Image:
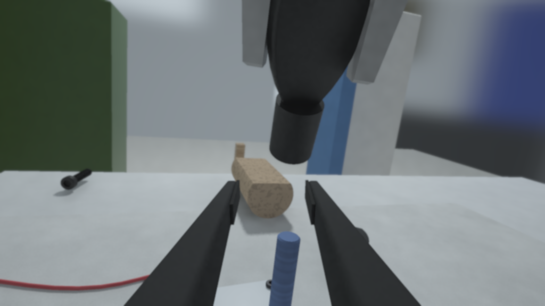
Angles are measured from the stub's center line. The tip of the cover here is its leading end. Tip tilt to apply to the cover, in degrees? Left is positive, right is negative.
-4°
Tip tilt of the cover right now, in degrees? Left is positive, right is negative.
+4°
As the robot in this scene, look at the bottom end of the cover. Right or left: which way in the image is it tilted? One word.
left
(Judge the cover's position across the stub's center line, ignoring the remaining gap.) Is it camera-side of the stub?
Yes.
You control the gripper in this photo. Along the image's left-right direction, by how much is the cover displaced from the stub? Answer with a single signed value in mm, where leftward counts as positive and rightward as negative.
+3.6 mm
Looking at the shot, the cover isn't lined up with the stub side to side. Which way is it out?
Left
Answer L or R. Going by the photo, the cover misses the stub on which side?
L
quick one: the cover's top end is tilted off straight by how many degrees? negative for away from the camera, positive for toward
+29°
